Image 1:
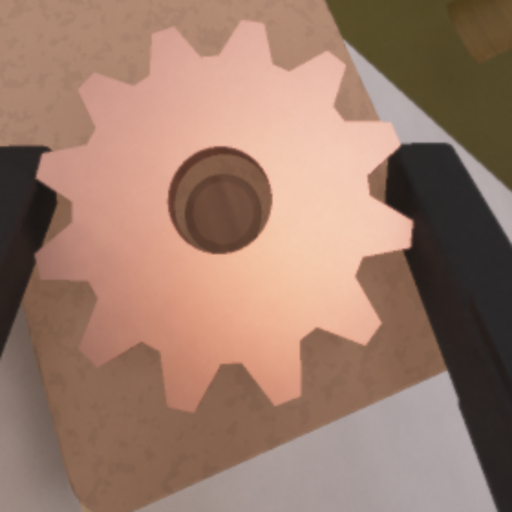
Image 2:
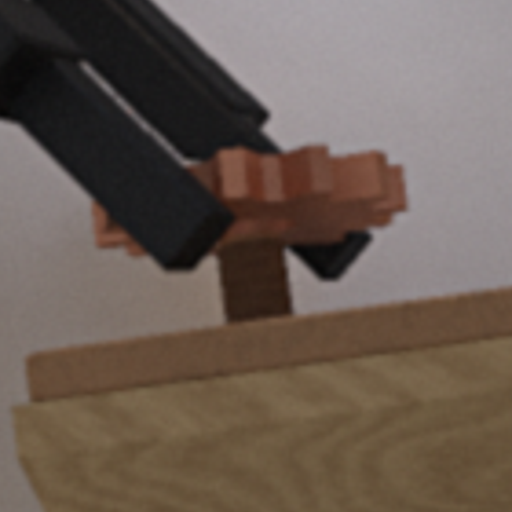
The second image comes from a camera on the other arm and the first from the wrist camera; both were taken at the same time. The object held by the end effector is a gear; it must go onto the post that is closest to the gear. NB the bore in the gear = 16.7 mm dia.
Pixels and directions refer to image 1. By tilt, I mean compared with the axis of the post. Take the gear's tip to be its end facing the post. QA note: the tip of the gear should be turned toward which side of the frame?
Left
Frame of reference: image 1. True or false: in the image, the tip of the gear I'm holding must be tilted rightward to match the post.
False
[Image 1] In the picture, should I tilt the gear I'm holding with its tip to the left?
Yes
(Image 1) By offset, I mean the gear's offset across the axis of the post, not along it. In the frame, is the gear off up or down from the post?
up
